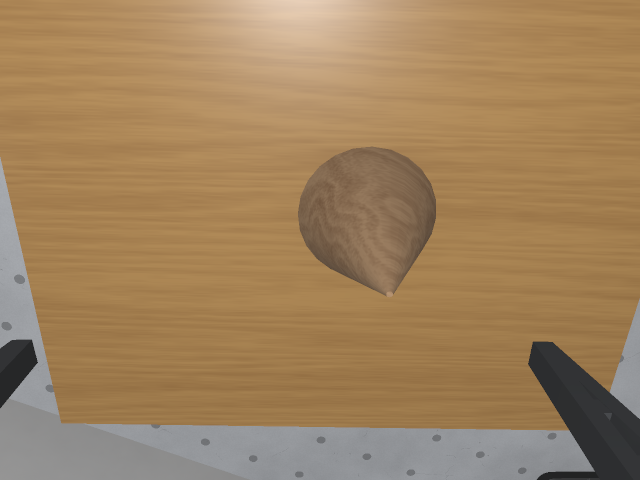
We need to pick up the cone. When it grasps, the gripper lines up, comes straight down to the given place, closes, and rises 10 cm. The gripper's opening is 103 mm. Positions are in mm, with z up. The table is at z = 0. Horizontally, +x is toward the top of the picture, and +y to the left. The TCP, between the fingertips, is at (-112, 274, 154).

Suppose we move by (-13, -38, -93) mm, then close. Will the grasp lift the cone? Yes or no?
No

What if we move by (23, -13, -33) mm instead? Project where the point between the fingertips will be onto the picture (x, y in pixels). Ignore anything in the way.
(342, 198)

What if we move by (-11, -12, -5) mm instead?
(341, 378)
